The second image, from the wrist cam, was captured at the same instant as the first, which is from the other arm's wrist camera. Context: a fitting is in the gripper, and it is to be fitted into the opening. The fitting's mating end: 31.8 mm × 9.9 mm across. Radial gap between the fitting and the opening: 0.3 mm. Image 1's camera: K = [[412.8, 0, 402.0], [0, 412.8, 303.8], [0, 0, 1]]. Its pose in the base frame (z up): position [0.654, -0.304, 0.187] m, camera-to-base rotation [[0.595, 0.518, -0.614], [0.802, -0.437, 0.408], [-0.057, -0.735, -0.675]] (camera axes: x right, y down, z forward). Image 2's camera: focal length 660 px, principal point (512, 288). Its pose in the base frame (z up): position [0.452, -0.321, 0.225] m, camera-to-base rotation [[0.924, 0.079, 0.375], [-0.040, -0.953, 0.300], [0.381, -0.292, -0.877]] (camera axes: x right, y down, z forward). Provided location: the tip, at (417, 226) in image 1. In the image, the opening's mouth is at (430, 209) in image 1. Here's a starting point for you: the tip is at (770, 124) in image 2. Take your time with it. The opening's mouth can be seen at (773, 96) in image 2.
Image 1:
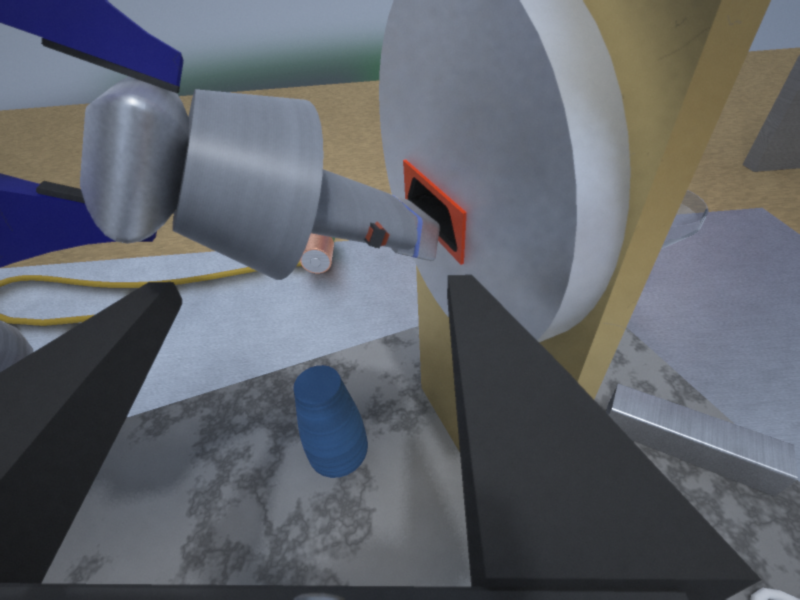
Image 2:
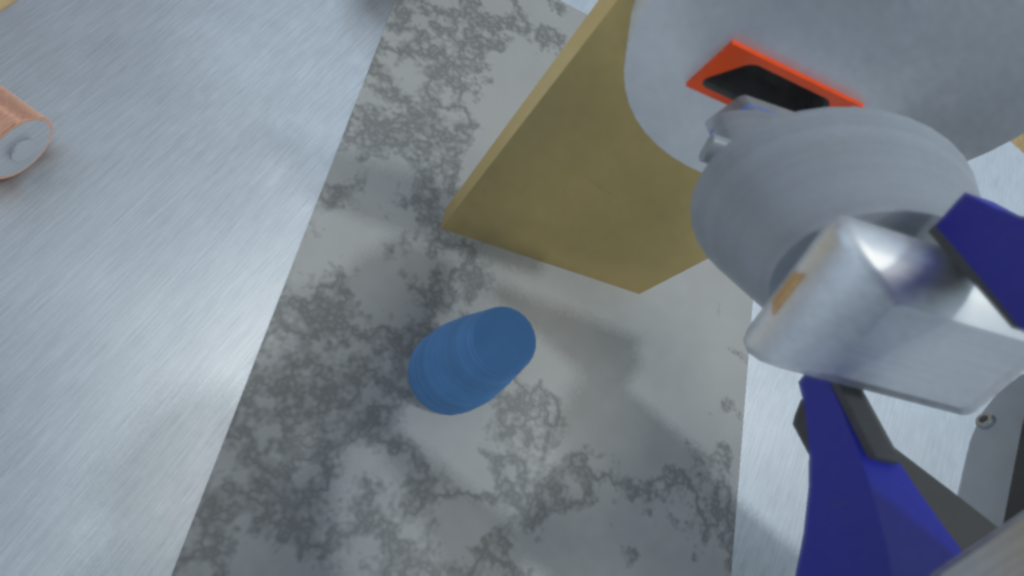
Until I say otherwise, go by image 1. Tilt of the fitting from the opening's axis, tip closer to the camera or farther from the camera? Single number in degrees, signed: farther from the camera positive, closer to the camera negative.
14.6

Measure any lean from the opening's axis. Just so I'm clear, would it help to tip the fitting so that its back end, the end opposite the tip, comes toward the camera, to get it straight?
No

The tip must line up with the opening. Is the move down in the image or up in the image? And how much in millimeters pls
3.9 mm up

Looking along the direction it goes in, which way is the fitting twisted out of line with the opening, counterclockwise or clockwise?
It's twisted 6.7° counterclockwise out of line.

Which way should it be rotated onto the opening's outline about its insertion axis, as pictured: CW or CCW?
CW

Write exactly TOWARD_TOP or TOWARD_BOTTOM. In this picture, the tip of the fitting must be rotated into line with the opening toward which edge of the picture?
TOWARD_TOP

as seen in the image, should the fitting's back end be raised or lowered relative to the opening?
it should be lowered.
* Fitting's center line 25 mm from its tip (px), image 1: (343, 205)
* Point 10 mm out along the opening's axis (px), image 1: (400, 217)
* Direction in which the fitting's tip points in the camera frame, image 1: [0.84, 0.13, 0.52]
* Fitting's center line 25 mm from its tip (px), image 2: (805, 175)
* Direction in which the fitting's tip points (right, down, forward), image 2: [0.00, -0.63, 0.78]
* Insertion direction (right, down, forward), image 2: [0.16, -0.91, 0.37]
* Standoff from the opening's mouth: 5.2 mm
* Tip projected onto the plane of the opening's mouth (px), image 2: (770, 107)
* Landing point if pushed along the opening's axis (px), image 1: (433, 221)
